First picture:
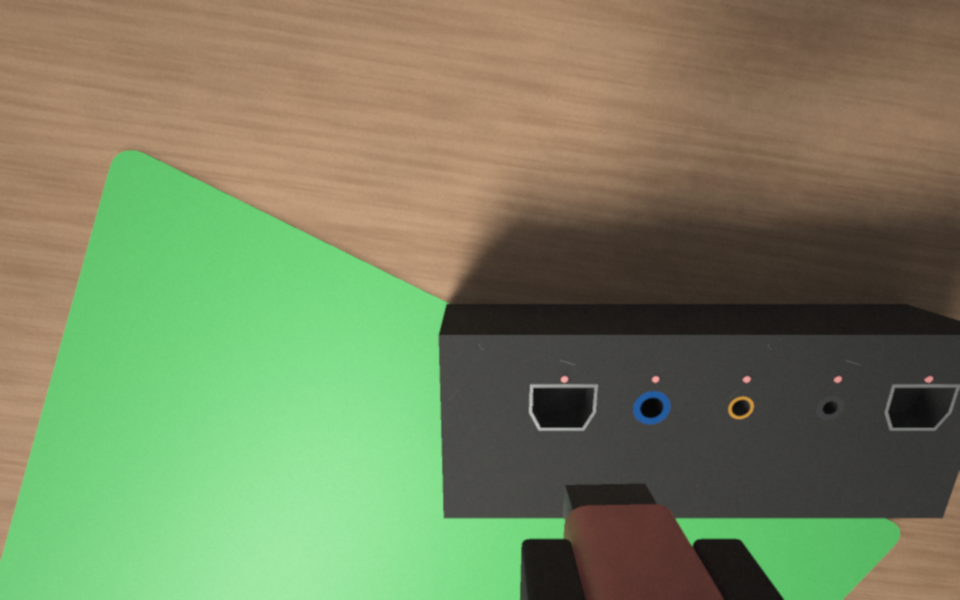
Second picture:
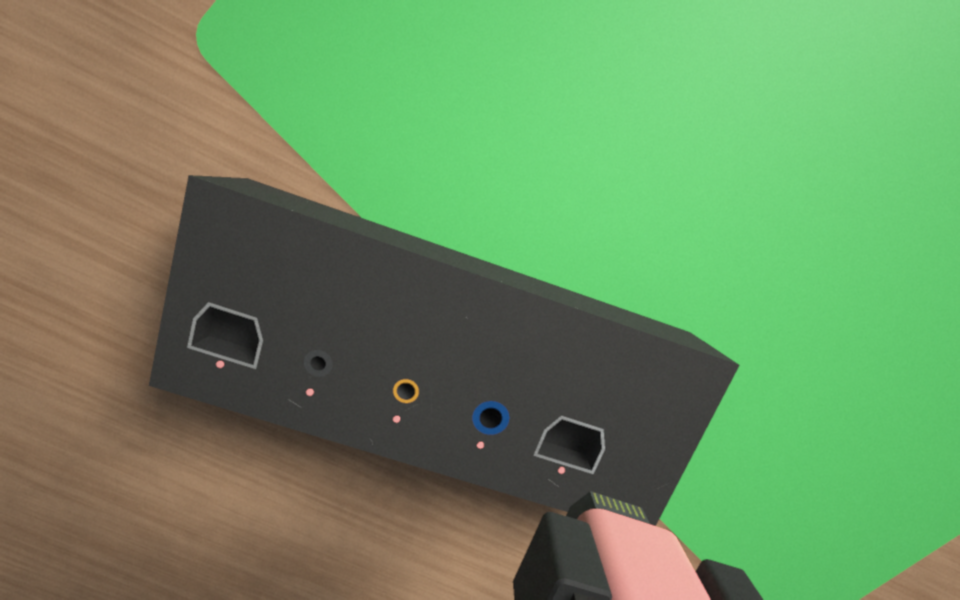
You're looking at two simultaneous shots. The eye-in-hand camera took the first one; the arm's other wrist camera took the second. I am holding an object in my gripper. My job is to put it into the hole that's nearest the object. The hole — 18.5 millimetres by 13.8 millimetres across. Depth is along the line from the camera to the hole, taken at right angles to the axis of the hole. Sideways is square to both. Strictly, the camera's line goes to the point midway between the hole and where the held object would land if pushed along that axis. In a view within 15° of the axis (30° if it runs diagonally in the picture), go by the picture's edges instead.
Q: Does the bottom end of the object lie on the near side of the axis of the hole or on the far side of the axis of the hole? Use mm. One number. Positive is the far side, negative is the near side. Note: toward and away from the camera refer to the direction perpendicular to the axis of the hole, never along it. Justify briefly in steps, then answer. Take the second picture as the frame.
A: The second picture: tip at (604, 522), hole at (572, 443)
The first picture: tip at (602, 508), hole at (562, 407)
Let g be the gap along the axis, d the offset away from the second picture's camera, and s the offset to the right in the second picture
s ≈ 0.4 mm
In the second picture it looks 17.9 mm out along the axis: 0.55 g + 0.83 d = 17.9
In the first picture it looks 23.2 mm out along the axis: 0.52 g - 0.8 d + 0.3 s = 23.2
Solving: g = 38.4 mm, d = -3.9 mm
Answer: -3.9
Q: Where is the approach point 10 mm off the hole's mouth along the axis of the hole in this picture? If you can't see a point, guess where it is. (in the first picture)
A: (568, 425)
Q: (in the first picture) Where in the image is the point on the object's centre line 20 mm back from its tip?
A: (634, 588)
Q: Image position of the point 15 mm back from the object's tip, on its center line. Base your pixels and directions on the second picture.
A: (623, 577)
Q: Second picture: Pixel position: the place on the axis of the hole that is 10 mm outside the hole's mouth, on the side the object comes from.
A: (580, 463)
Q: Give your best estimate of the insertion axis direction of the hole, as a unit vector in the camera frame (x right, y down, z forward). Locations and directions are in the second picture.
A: [-0.01, -0.24, 0.97]
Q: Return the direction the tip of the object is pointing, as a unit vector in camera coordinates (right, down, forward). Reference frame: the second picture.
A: [0.02, -0.23, 0.97]
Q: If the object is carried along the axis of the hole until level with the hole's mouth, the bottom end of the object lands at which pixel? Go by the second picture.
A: (570, 432)
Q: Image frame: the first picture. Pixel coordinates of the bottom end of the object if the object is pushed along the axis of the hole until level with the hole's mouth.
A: (569, 417)
